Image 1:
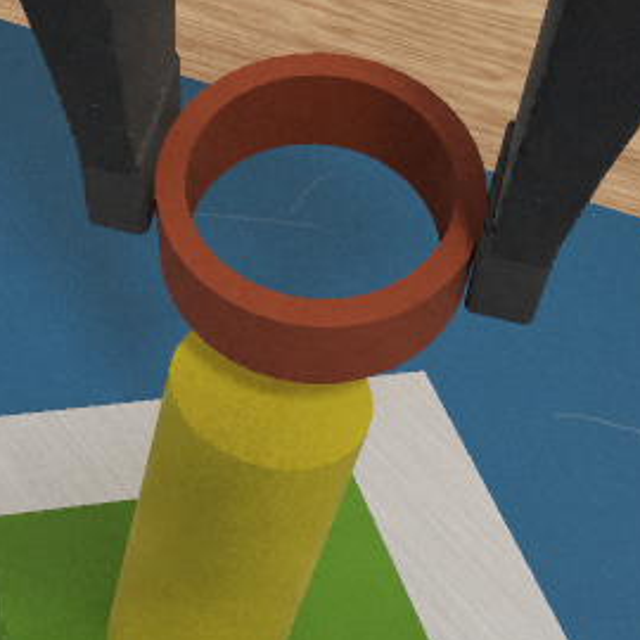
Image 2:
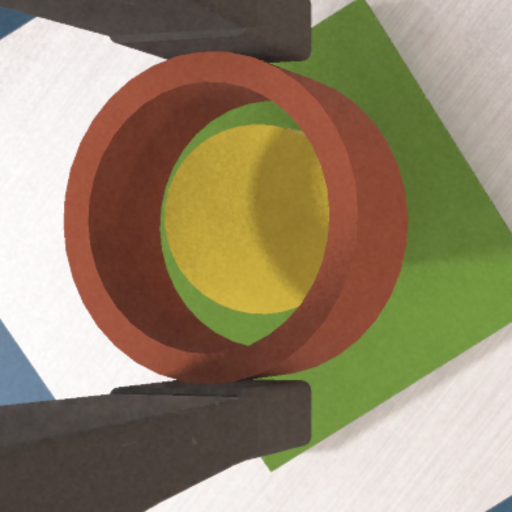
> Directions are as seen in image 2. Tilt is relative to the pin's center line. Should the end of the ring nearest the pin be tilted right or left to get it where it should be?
left
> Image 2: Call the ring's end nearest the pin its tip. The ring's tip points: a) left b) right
b
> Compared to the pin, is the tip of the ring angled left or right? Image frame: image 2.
Right.
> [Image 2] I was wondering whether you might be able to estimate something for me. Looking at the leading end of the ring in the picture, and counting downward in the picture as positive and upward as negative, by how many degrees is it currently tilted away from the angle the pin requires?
+6°
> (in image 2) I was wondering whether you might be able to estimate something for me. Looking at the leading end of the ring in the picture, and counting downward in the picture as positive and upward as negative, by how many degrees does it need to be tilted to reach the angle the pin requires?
-6°
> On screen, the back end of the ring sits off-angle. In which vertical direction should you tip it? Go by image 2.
Down
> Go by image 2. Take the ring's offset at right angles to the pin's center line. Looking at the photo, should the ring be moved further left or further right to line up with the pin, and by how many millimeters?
Further left, 4.7 mm
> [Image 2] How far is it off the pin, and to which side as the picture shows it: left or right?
4.7 mm to the right
